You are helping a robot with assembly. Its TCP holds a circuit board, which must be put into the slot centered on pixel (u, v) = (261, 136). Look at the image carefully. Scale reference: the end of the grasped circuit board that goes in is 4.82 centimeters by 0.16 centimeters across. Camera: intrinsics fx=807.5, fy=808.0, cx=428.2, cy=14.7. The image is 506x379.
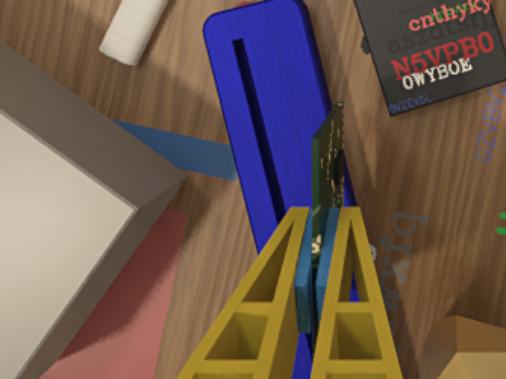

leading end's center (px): (340, 200)
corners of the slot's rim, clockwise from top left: (232, 41), (242, 38), (290, 232), (280, 234)
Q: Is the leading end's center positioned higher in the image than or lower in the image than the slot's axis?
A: lower
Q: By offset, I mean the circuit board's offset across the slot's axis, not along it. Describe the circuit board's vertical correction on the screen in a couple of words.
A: Move it up
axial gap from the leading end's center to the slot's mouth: 4 mm
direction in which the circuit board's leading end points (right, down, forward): [0.00, -0.06, 1.00]
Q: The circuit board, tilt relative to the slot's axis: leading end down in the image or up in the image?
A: up
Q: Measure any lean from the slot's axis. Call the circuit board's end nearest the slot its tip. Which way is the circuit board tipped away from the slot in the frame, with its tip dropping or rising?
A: rising
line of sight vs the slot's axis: 16°
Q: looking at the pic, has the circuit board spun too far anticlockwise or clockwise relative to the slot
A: clockwise
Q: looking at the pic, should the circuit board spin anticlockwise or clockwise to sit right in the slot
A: anticlockwise
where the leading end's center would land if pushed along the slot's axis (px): (343, 196)
